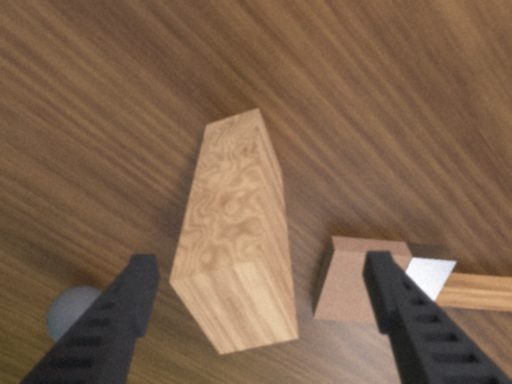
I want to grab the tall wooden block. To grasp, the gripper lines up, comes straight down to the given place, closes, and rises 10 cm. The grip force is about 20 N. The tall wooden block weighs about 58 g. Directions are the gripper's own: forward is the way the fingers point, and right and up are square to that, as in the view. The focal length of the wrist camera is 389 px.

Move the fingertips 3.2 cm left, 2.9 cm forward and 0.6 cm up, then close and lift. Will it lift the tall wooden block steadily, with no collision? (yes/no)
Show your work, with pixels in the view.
Open fingertips: [79, 192] and [251, 189]
Their height above the table: 6.5 cm
Way in: a finger hits the tall wooden block at [255, 274].
Answer: no

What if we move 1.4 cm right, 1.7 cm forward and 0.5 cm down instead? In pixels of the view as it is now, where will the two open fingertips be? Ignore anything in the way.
[215, 237] and [393, 234]

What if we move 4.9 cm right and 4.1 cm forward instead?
[312, 182] and [470, 179]
